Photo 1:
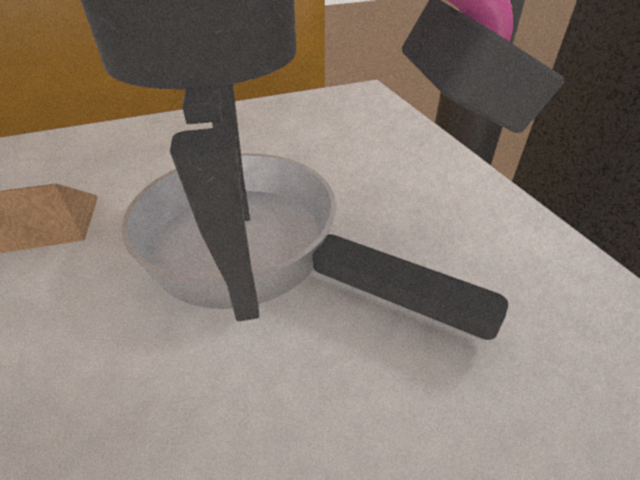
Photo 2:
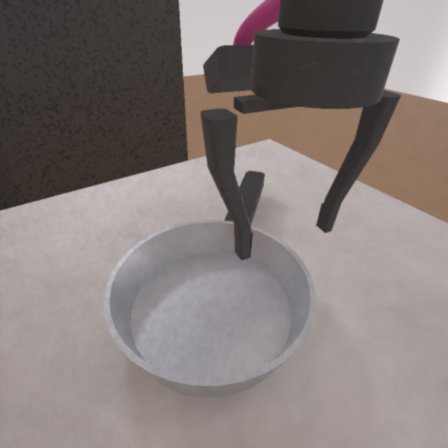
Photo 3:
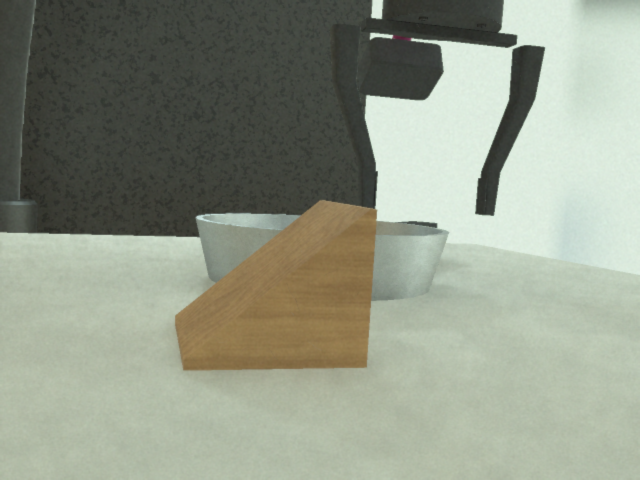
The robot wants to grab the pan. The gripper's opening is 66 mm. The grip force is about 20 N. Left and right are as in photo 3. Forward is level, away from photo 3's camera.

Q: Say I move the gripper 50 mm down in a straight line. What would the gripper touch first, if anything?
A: The pan
